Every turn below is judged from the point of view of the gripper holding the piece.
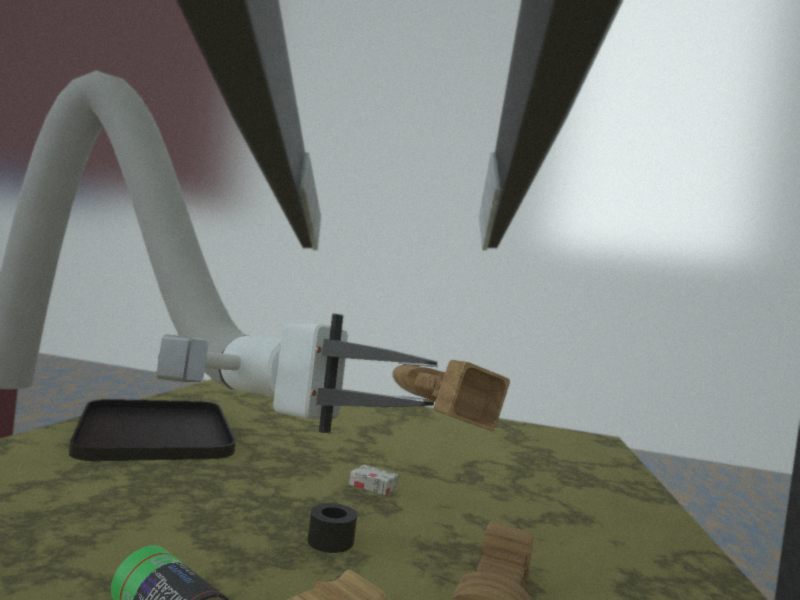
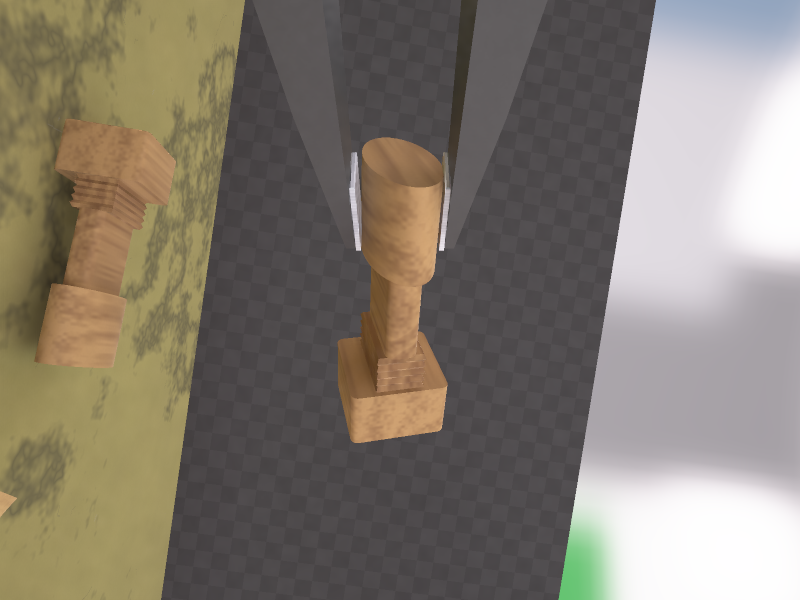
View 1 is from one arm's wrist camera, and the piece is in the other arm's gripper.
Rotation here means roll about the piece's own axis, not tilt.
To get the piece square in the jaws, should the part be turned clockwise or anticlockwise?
clockwise

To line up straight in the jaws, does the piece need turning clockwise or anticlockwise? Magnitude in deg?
clockwise, 14°
